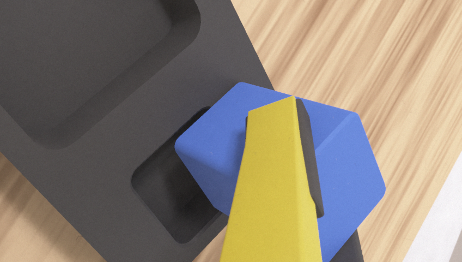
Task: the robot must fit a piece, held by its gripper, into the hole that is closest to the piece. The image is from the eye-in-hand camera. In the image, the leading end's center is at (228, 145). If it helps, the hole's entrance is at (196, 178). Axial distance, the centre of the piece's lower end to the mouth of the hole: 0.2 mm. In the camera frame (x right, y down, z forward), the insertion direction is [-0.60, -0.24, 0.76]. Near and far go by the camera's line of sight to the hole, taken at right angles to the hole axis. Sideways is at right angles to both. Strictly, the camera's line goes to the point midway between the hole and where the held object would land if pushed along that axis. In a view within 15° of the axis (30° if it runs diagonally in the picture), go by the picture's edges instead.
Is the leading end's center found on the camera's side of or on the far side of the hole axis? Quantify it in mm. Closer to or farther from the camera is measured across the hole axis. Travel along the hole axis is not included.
6.4 mm to the far side
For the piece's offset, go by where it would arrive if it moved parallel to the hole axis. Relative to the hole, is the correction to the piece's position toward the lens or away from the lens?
Toward the lens
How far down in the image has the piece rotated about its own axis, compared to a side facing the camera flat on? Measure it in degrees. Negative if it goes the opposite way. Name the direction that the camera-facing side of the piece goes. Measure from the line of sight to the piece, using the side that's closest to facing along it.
-28
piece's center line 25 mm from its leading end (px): (274, 166)
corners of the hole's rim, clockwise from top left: (126, 179), (210, 103), (254, 177), (183, 250)
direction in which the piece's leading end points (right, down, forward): [-0.60, -0.24, 0.76]
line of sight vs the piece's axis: 41°
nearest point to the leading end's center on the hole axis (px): (196, 178)
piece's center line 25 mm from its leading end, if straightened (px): (274, 166)
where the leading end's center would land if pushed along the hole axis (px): (228, 145)
